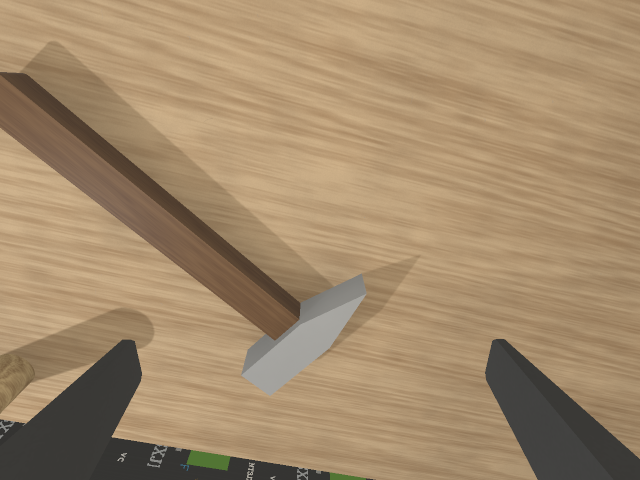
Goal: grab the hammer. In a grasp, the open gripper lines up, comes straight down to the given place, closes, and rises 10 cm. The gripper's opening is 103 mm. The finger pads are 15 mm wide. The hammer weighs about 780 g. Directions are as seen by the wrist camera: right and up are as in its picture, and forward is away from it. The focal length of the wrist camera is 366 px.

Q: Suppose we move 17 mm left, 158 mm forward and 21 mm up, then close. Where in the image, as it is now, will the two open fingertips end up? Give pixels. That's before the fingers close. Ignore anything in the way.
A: [223, 257] and [365, 258]

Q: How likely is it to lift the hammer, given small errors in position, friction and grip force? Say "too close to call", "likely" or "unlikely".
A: unlikely

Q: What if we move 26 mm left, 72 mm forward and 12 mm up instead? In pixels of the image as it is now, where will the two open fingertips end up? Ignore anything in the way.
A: [159, 284] and [368, 284]

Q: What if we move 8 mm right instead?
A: [165, 357] and [515, 356]
